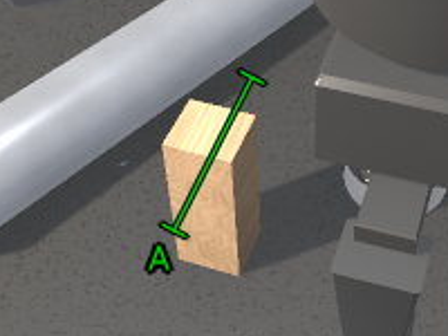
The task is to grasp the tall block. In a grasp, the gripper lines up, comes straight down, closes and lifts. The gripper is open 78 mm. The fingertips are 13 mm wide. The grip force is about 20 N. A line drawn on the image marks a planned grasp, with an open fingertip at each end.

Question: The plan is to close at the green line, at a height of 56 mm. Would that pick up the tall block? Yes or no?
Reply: Yes
